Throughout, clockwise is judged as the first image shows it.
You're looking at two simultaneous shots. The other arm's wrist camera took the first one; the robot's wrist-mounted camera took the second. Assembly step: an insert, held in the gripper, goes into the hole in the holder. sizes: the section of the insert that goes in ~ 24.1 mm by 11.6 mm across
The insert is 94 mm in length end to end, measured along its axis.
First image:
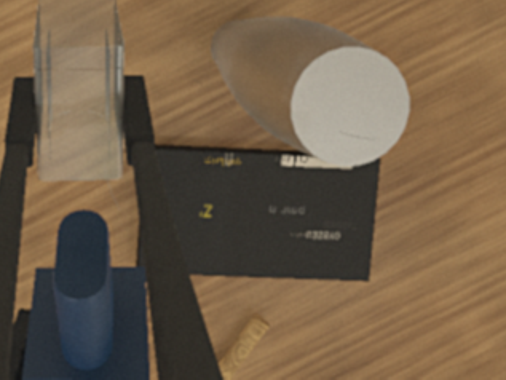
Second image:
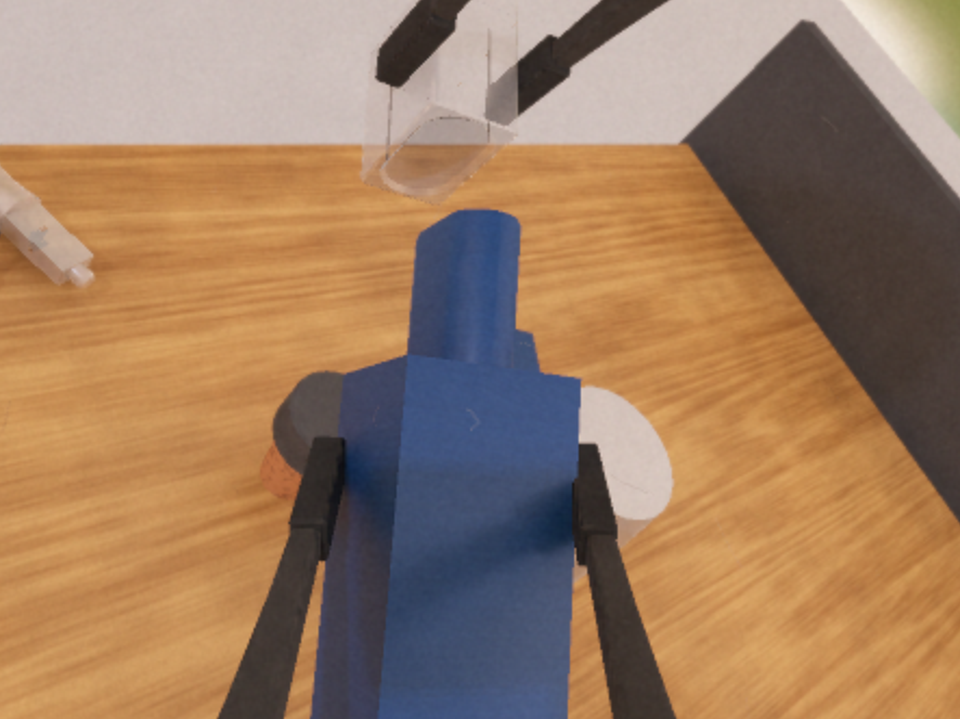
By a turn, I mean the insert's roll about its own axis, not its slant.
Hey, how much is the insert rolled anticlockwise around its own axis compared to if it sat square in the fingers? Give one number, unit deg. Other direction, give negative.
25

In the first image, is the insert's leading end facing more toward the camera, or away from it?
toward
